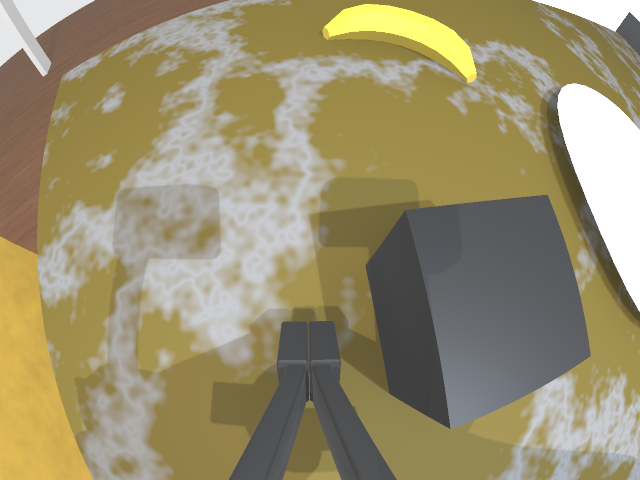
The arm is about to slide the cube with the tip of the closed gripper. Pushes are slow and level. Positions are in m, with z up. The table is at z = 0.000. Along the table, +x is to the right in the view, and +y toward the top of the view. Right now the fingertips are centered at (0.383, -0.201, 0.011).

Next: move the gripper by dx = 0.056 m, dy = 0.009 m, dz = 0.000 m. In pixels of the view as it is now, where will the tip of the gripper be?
(442, 316)

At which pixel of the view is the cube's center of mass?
(469, 308)

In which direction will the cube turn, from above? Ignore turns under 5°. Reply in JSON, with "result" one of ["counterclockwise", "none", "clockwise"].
{"result": "none"}

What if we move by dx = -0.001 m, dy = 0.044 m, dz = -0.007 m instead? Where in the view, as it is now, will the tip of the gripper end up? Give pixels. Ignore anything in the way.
(306, 240)

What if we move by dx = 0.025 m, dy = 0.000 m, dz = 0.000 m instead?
(371, 341)
